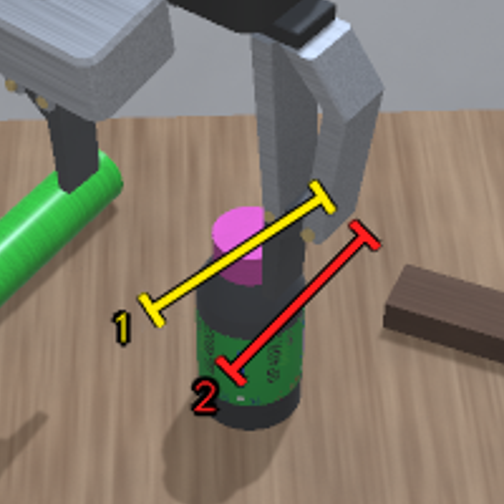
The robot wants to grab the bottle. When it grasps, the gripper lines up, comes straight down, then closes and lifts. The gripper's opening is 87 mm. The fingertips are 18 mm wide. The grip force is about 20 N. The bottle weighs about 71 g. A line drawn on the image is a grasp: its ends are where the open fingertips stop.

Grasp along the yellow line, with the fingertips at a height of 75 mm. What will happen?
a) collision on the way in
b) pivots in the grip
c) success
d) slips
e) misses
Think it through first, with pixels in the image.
Open fingertips: (151, 310) and (322, 197)
Way in: clear.
The fingers overlap it by 12 mm from their tips.
Width at the pads: 27 mm
Once gripped, the pads press on it head-on.
Weight: about 71 g
Center of mass: (250, 325), 5 mm horizontally from the middle of where it's gripped
The pads can hold that.
Answer: c
